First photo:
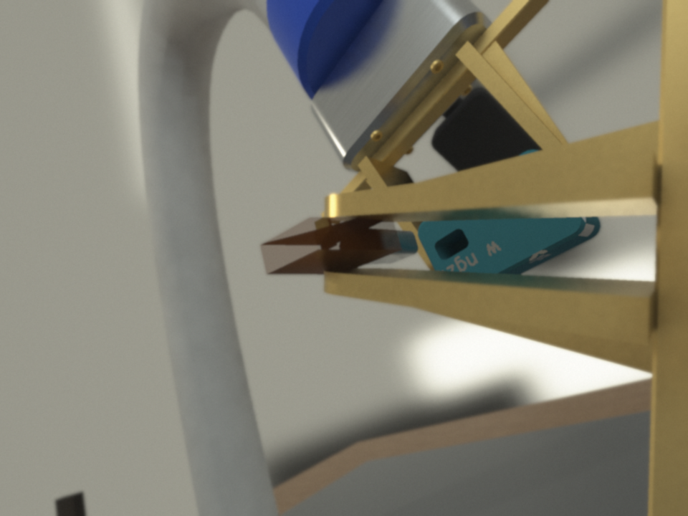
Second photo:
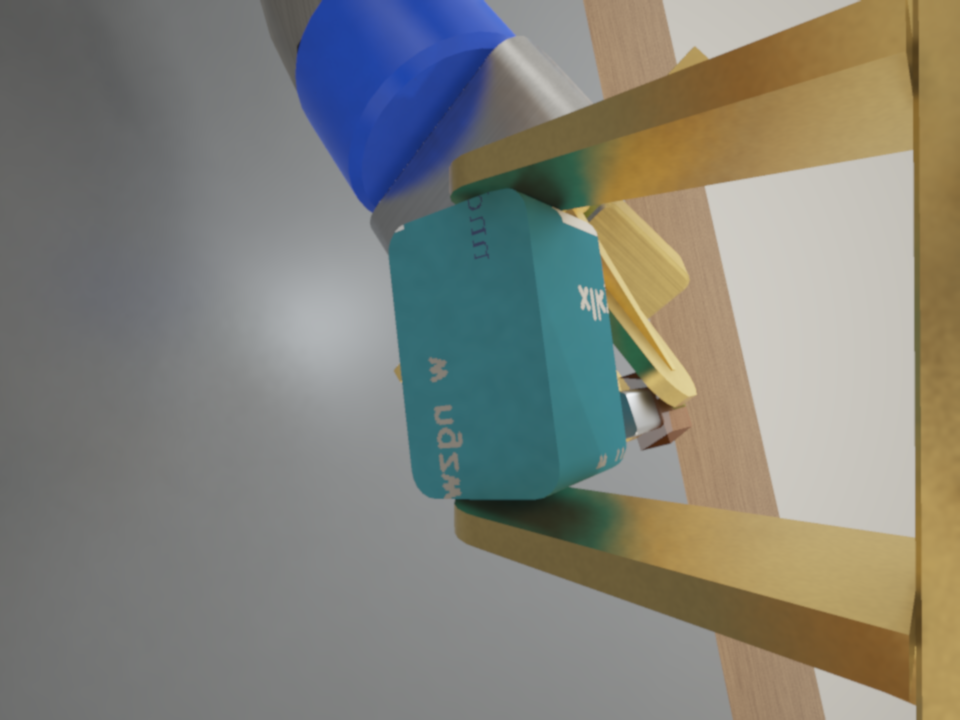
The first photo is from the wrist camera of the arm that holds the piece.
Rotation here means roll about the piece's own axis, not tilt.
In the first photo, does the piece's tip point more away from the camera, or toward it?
Away

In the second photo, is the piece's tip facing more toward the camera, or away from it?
Toward

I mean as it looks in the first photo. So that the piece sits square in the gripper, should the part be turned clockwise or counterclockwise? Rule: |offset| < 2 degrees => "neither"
Clockwise
